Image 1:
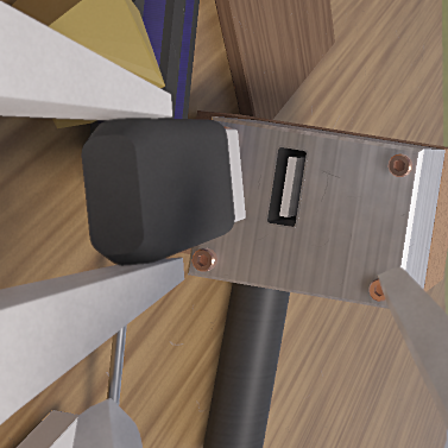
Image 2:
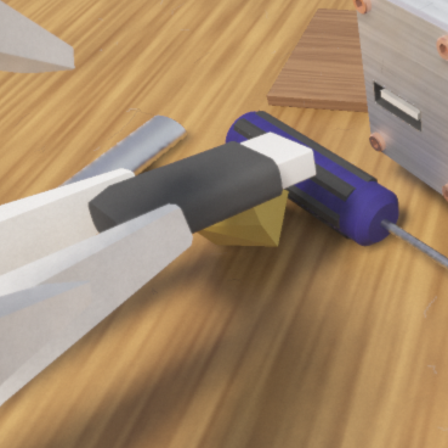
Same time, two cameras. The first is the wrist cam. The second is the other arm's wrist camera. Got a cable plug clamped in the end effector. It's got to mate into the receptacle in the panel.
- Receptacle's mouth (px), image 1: [286, 186]
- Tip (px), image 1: [224, 175]
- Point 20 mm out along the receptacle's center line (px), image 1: [253, 190]
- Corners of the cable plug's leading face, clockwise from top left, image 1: [203, 131], [237, 128], [246, 218], [211, 221]
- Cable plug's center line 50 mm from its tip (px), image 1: [119, 193]
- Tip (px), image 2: [292, 152]
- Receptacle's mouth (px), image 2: [397, 106]
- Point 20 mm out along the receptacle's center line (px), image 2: [345, 135]
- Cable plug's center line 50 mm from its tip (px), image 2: [115, 223]
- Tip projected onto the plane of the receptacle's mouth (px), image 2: [387, 100]
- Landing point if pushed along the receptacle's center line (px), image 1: [289, 171]
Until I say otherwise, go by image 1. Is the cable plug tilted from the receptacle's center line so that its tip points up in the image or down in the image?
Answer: Up
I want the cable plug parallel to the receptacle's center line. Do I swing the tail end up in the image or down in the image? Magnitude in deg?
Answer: Up, 3 degrees
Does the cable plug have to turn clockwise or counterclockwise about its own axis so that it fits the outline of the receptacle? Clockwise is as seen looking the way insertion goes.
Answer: Clockwise
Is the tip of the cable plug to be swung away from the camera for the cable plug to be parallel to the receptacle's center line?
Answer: No
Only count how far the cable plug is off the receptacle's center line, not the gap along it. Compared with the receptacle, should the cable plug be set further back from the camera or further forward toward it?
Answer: Further back
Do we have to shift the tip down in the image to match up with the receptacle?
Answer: Yes
